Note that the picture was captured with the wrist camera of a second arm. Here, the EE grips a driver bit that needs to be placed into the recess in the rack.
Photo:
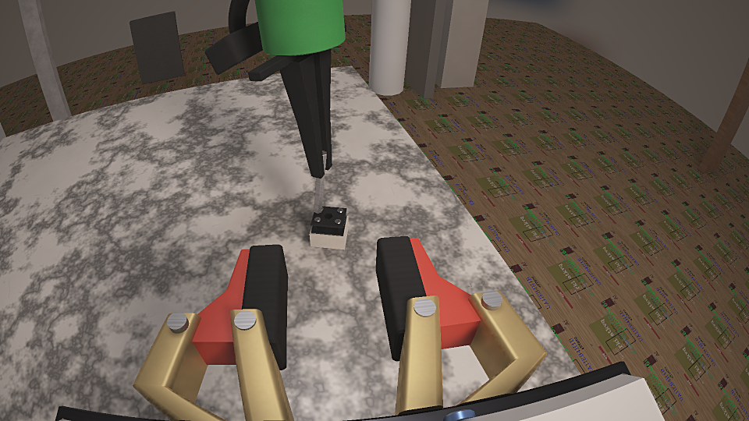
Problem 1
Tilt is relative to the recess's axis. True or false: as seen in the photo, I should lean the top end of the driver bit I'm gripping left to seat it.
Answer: True

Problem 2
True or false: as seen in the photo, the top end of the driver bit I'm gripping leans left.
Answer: False

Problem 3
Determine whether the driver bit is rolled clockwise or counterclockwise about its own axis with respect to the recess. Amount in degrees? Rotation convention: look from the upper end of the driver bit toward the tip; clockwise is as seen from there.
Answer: Hard to tell from this view: probably between 50 degrees clockwise and 11 degrees clockwise. A closer look or another angle would help.

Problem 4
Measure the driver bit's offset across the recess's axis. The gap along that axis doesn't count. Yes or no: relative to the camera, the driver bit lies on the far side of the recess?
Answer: Yes

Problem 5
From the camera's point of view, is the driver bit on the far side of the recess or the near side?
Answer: The far side
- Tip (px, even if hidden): (317, 210)
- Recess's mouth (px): (328, 216)
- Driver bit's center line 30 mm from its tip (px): (319, 185)
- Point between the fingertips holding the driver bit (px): (322, 172)
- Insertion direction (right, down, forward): [-0.06, 0.74, 0.67]
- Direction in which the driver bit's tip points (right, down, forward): [-0.15, 0.73, 0.67]
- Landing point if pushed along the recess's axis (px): (317, 213)
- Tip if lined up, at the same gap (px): (328, 213)
